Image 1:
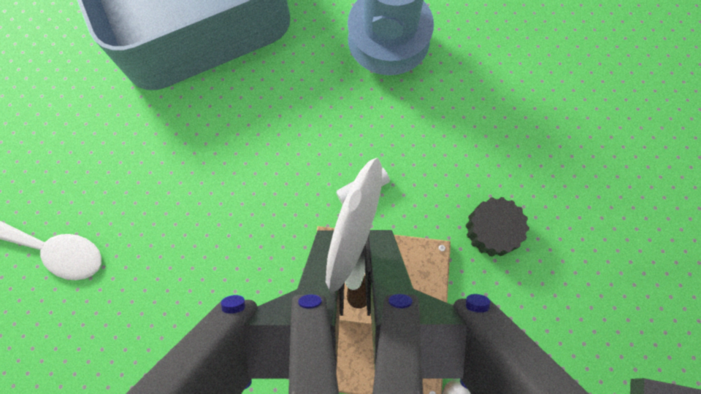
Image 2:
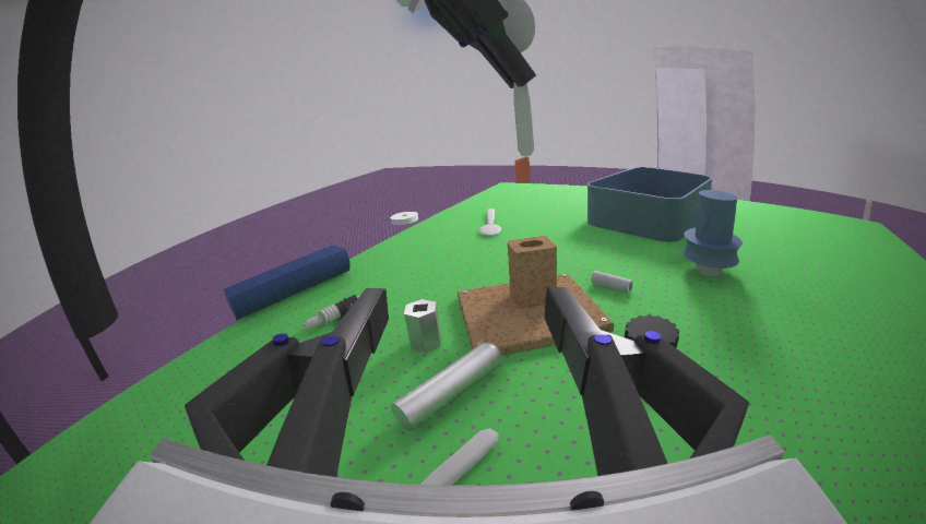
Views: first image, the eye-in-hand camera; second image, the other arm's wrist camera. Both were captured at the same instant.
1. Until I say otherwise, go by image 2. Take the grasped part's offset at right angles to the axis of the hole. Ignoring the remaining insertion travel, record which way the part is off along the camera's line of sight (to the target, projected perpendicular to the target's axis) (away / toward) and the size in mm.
Away, 2.0 mm
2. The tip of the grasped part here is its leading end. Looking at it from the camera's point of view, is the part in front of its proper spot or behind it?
behind
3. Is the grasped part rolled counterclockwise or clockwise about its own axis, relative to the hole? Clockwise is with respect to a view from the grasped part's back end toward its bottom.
Clockwise
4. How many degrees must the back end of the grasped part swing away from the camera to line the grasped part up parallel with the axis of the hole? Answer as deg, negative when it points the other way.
0
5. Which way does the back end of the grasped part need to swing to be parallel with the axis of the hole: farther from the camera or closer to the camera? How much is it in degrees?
0°
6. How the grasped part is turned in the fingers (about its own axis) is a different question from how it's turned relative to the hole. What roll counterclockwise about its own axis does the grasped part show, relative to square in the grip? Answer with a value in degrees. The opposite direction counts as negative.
-21
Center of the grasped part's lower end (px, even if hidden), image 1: x=355, y=276
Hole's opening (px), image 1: x=359, y=291
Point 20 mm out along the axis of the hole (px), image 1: x=359, y=288
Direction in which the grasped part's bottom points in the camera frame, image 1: [0.01, 0.28, 0.96]
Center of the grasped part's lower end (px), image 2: x=526, y=155
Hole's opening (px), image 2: x=531, y=243
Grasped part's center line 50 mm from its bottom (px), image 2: x=520, y=82
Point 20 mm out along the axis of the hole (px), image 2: x=530, y=217
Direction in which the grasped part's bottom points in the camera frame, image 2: [0.11, 0.91, 0.39]
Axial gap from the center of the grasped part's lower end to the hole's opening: 63.2 mm
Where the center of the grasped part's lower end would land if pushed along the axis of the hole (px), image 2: x=531, y=242
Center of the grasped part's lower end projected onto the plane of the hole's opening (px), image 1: x=355, y=290
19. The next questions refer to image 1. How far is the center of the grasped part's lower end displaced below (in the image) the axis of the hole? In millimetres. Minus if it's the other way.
-0.7
